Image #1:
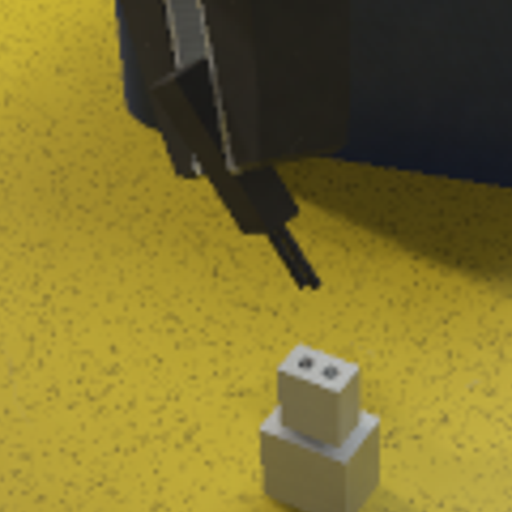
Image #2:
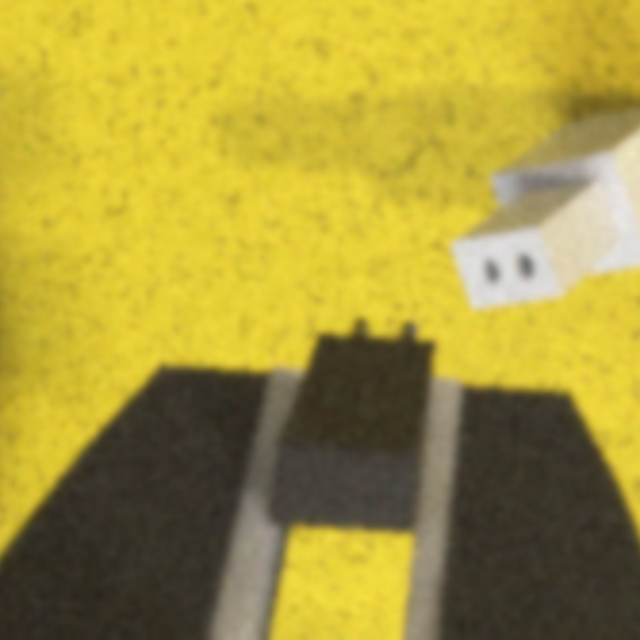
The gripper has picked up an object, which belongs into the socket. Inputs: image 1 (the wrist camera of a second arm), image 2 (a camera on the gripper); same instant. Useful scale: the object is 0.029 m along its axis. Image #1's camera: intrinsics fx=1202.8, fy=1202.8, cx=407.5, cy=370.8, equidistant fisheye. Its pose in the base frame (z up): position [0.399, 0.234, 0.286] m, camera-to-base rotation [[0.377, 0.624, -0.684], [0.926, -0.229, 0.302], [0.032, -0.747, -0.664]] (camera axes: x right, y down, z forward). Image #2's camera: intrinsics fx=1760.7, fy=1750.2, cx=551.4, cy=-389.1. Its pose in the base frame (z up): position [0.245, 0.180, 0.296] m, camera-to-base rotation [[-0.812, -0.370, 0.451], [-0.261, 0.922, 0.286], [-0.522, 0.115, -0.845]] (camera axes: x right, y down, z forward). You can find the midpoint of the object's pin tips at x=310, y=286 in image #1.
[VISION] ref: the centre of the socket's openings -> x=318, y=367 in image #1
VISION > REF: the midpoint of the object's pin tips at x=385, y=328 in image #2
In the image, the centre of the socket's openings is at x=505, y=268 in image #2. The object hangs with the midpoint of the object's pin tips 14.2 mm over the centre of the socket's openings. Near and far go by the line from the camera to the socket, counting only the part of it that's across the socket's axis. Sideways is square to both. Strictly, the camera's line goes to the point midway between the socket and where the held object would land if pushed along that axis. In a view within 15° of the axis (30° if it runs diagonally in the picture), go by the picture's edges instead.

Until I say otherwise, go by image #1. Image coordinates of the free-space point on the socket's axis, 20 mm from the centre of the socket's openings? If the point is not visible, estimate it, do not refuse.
x=315, y=236

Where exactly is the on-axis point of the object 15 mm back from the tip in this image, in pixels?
x=243, y=178

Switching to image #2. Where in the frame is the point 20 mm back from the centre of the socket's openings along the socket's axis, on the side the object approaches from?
x=347, y=393

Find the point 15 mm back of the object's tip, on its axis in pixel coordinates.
x=366, y=401

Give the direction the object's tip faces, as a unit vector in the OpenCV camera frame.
[-0.02, 0.09, 1.00]

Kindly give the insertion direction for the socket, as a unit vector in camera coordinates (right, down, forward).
[0.52, -0.11, 0.85]

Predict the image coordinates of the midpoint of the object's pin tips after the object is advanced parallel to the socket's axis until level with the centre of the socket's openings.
x=493, y=245

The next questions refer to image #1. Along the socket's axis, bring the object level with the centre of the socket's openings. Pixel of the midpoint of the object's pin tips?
x=313, y=377

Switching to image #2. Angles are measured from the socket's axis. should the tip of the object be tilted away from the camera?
no

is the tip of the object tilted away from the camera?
yes

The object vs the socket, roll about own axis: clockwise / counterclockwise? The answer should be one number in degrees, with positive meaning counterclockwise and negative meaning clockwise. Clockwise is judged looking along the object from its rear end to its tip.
-23

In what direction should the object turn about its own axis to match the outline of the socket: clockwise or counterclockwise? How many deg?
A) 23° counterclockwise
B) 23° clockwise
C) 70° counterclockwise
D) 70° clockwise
A
